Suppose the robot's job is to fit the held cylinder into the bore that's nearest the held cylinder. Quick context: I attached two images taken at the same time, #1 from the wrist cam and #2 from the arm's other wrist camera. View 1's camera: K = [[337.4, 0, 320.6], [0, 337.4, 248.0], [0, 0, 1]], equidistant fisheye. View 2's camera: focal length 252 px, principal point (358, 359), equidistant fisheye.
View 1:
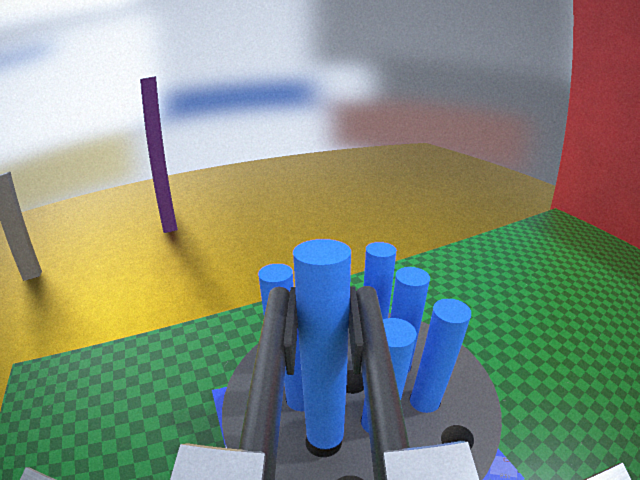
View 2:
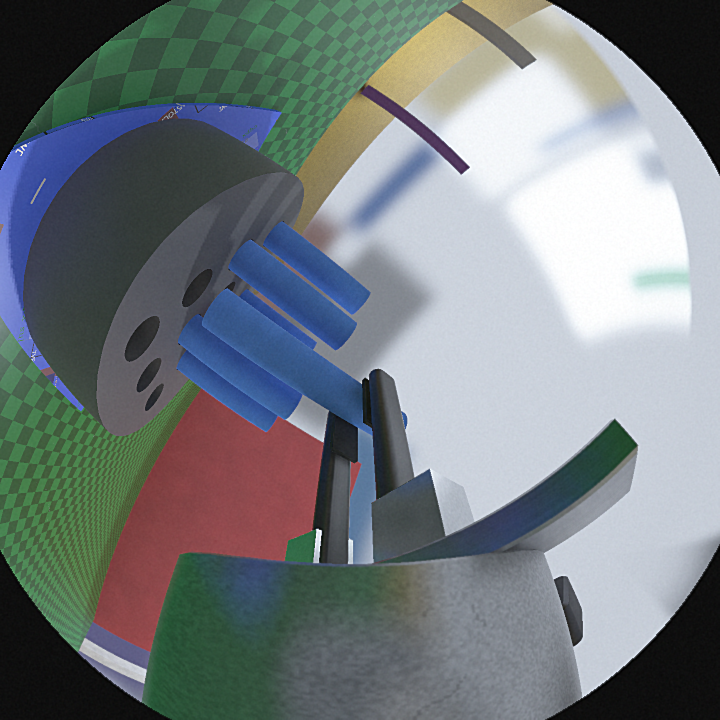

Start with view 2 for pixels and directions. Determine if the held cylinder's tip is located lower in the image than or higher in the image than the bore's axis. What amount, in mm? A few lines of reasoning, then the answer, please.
Tip at (215, 307), bore at (197, 288)
Gap along the axis ≈ 10.9 mm
Pushed straight in, it lands at (194, 290)
Its miss has a component of 3.9 px down in the image
Scale that way ≈ 2.69 px/mm
Offset = 3.9 / 2.69 = 1.4 mm
=> lower, 1.4 mm
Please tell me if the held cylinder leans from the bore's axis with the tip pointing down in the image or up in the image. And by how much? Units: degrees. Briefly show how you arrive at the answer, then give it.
Tip at (215, 307)
50 mm back along its center line: (322, 381)
If it were straight, that would be at (320, 385)
The difference has a component of 3.9 px up in the image
At about 2.57 px/mm, that's 3.9 / 2.57 = 1.5 mm
Its rear end leans asin(1.5 / 50) = 2° that way, so its tip points down in the image
=> down, 2 degrees
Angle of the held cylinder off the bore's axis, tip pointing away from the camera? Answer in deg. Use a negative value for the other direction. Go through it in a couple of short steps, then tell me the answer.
If it were straight, the held cylinder would be seen about 75° from end-on
It's seen about 77° from end-on
Its rear end leans 77 - 75 = 2° farther from the camera, so its tip points closer to the camera
=> -2
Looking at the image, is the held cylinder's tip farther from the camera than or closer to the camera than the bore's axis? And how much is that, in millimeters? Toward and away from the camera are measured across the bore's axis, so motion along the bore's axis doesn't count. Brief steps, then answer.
View 2: tip at (215, 307), bore at (197, 288)
View 1: tip at (325, 433), bore at (323, 441)
Let g be the gap along the axis, d the offset away from view 2's camera, and s the offset downward in view 2
s ≈ 1.4 mm
In view 2 it looks 9.8 mm out along the axis: 0.93 g + 0.36 d = 9.8
In view 1 it looks 3.9 mm out along the axis: 0.48 g + 0.74 d - 0.46 s = 3.9
Solving: g = 10.9 mm, d = -0.9 mm
=> closer, 0.9 mm
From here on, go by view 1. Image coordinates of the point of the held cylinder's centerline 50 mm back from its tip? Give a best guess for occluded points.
(323, 355)
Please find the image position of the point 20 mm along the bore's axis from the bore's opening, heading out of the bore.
(323, 420)
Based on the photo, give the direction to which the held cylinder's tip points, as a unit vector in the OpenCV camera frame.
[0.02, 0.90, 0.43]
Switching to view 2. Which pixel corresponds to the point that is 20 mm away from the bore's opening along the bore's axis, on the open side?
(236, 318)
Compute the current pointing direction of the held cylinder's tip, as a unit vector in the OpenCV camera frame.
[-0.76, -0.55, -0.35]
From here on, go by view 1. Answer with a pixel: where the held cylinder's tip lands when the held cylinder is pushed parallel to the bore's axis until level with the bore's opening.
(325, 444)
